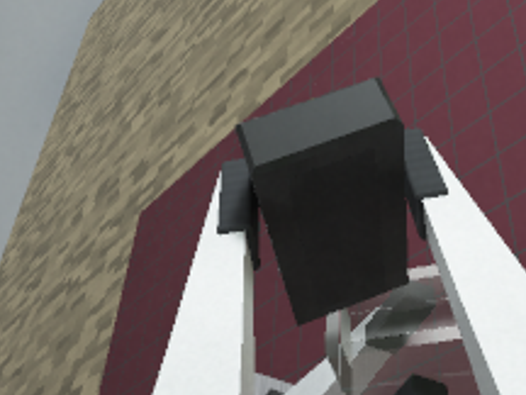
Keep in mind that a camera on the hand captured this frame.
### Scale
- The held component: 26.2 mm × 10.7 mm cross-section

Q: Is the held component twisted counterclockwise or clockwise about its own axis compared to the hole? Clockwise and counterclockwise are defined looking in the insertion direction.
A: Counterclockwise

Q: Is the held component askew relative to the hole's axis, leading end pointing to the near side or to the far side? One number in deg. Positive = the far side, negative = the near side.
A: 20

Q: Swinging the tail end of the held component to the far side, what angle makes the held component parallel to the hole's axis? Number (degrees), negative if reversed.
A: 20

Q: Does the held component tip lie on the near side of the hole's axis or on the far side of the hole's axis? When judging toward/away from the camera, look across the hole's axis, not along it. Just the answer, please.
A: Far side

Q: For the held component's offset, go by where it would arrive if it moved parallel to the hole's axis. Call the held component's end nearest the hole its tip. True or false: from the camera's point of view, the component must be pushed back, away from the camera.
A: False

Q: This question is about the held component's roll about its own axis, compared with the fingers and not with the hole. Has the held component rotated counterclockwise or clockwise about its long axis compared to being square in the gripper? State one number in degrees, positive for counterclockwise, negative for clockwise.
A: 11

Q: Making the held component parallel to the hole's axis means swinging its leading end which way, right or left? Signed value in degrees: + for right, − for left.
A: 6

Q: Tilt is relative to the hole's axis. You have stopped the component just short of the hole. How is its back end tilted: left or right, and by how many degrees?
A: Right, 6°

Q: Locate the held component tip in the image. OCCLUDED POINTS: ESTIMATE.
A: (345, 284)

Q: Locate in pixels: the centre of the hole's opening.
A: (400, 307)

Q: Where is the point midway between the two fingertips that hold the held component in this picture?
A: (324, 164)

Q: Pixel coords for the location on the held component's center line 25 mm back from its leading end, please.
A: (336, 233)

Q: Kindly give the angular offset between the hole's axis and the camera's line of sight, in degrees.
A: 40

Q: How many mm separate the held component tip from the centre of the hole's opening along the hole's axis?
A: 10.9 mm

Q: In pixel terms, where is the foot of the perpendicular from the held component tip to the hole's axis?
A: (389, 275)

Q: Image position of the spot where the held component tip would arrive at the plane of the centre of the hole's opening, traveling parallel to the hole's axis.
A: (358, 315)

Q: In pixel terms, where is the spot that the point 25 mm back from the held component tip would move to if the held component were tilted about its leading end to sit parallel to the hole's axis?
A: (313, 205)

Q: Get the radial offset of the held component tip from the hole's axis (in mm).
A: 10.2
